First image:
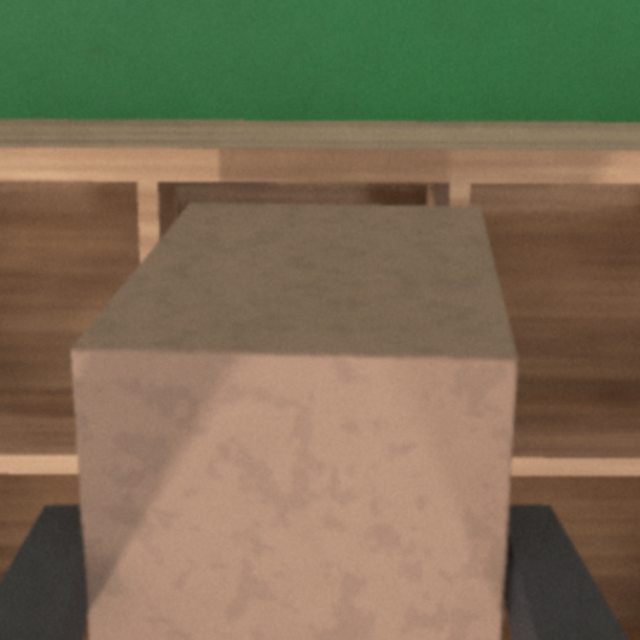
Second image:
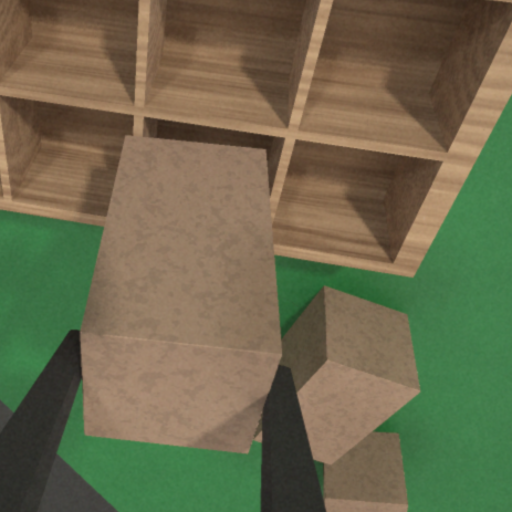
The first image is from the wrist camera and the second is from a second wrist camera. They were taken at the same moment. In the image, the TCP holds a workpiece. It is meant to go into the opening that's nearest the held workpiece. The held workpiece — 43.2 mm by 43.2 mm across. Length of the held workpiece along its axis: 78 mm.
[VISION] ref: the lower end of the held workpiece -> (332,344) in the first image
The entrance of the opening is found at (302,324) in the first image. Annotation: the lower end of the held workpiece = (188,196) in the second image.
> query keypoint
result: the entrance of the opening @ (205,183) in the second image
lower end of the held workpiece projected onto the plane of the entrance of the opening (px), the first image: (331,328)

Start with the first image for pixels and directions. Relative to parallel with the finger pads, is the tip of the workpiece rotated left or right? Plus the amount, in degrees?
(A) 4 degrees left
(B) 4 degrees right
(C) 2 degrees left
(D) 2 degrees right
B
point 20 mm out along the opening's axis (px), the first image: (303,358)

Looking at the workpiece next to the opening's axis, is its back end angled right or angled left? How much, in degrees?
left, 5 degrees

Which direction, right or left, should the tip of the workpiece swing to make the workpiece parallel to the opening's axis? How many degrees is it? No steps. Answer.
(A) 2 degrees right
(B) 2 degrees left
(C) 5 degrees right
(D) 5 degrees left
D
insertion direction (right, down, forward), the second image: [0.17, -0.68, 0.71]

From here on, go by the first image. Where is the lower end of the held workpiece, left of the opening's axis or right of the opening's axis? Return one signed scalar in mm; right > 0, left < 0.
+5

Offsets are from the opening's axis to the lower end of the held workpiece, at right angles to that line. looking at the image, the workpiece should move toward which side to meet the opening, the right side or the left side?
the left side
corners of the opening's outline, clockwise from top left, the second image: (143,116), (285,137), (258,241), (137,221)

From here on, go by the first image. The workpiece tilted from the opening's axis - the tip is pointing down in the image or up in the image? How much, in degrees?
up, 1 degree

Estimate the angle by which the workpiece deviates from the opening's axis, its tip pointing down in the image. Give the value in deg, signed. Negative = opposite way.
-1
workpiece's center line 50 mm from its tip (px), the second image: (179,311)

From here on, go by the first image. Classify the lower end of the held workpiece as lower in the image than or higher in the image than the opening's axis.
lower

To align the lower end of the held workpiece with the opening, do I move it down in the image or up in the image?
up
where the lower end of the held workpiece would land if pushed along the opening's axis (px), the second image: (192,179)

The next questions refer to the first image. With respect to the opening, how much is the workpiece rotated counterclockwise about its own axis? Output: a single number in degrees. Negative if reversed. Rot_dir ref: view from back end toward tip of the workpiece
0
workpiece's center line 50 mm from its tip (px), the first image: (310,460)
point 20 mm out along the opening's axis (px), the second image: (198,221)

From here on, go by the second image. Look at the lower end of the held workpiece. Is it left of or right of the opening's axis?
left

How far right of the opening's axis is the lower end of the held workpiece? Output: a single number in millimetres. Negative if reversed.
-5
